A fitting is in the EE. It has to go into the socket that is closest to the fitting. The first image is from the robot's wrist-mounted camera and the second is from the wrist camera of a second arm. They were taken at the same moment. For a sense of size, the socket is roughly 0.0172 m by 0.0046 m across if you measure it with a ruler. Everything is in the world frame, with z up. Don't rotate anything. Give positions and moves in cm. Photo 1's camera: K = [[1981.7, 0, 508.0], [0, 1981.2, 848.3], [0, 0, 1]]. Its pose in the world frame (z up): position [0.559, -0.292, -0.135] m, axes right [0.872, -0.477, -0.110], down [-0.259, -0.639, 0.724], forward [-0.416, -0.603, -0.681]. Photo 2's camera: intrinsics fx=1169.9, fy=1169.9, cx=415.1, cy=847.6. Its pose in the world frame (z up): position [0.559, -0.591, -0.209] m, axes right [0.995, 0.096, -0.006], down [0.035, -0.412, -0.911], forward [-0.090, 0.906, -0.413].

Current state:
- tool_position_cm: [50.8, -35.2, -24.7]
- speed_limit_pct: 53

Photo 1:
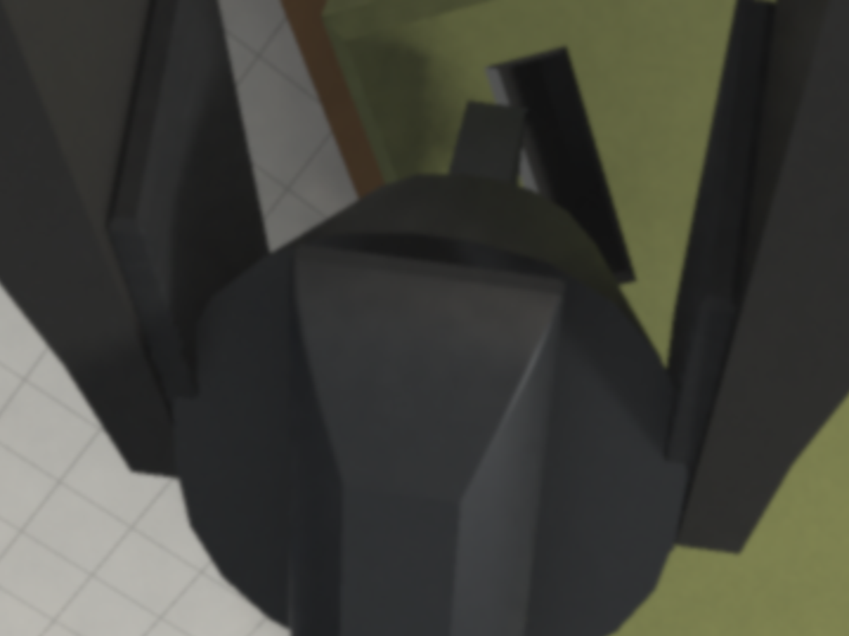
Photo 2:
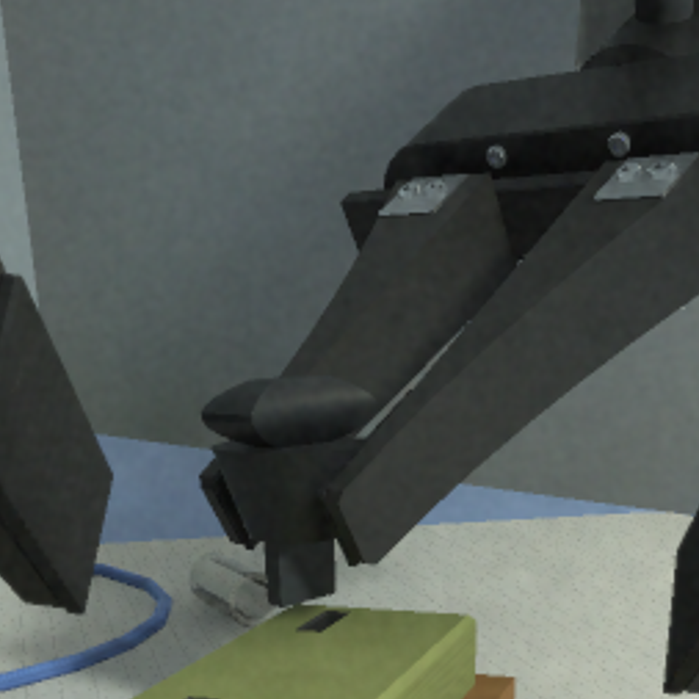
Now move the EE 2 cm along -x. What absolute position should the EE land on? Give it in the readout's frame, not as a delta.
[48.8, -35.2, -24.7]
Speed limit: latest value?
53%
